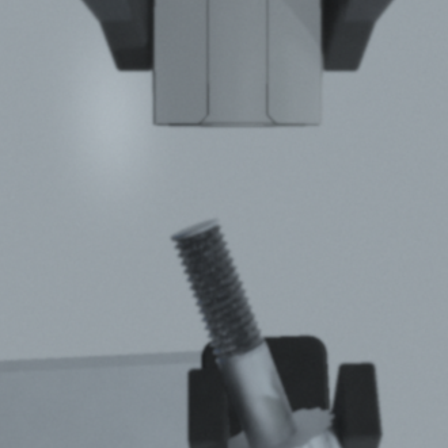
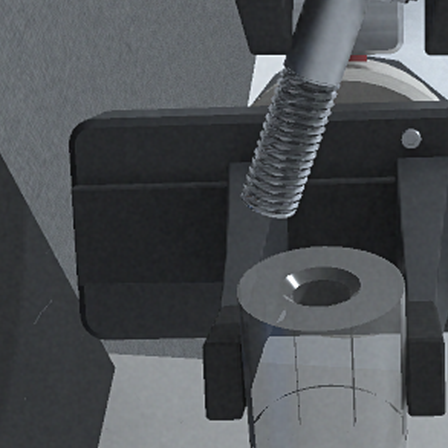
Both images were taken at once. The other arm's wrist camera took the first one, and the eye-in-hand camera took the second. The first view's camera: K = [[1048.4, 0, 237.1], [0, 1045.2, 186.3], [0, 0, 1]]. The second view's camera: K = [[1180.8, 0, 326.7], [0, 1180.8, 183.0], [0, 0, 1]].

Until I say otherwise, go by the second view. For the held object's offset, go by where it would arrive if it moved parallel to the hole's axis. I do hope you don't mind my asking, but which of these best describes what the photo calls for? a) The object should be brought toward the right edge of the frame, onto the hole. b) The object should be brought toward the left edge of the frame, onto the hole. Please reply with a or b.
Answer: a

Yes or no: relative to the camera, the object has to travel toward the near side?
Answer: No

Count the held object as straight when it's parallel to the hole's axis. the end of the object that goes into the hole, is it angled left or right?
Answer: left
